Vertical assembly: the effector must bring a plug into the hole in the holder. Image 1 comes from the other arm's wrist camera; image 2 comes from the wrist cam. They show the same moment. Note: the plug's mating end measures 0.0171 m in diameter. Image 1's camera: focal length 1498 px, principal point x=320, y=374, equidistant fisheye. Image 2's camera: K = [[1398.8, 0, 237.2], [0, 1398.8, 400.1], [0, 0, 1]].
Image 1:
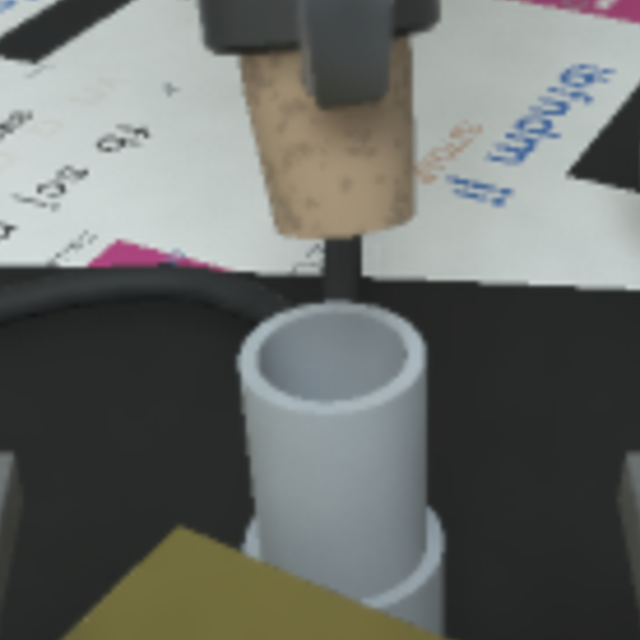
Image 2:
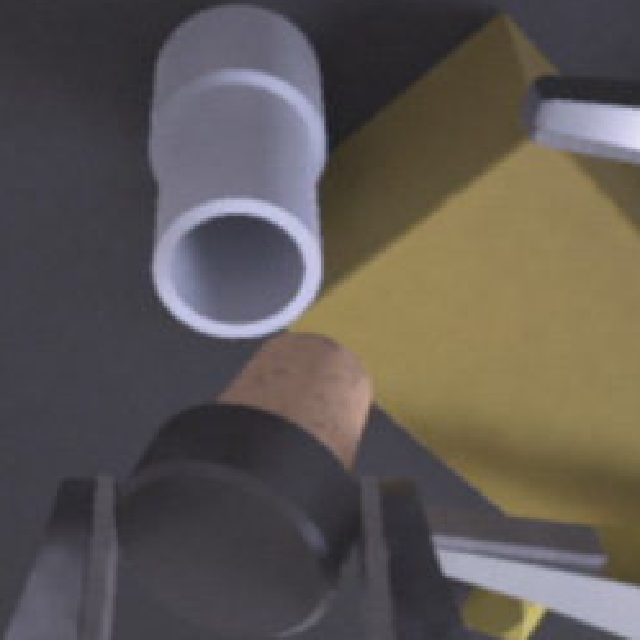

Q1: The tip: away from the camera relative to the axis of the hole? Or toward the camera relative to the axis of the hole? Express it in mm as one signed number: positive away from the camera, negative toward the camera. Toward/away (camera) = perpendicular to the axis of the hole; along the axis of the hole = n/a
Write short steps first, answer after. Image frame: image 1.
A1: Image 1: tip at x=345, y=222, hole at x=331, y=355
Image 2: tip at x=311, y=382, hole at x=237, y=270
Let g be the gap along the axis, d the offset away from image 1's camera, and s the offset to the right in image 1
s ≈ 2.3 mm
In image 1 it looks 13.6 mm out along the axis: 0.8 g + 0.6 d = 13.6
In image 2 it looks 8.6 mm across the axis (right is positive): -0.98 d + 0.2 s = 8.6
Solving: g = 23.2 mm, d = -8.3 mm
So: -8.3
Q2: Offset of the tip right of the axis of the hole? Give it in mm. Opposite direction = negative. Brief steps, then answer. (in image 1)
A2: Tip at x=345, y=222, hole at x=331, y=355
Gap along the axis ≈ 23.2 mm
Pushed straight in, it lands at x=354, y=398
Its miss has a component of 20.1 px right
Scale that way ≈ 8.81 px/mm
Offset = 20.1 / 8.81 = 2.3 mm
So: 2.3
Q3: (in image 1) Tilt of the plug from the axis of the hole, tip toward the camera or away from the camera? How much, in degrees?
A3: toward, 20°
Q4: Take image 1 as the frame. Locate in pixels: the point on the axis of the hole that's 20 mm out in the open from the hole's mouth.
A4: x=322, y=208
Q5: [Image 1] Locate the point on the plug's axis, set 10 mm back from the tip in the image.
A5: x=333, y=126
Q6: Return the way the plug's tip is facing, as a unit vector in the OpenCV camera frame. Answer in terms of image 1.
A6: [0.12, 0.95, 0.30]
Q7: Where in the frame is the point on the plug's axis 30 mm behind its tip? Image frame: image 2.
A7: x=218, y=558
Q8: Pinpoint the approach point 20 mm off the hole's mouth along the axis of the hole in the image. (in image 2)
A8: x=237, y=368
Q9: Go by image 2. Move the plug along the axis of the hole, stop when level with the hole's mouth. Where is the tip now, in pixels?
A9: x=304, y=267
